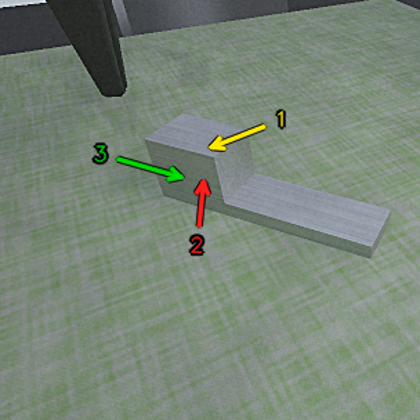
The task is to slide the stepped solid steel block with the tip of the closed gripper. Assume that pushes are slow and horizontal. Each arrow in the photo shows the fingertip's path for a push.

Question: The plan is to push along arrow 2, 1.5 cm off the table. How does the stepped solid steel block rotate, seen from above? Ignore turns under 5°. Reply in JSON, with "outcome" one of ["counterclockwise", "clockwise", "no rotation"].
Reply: {"outcome": "clockwise"}
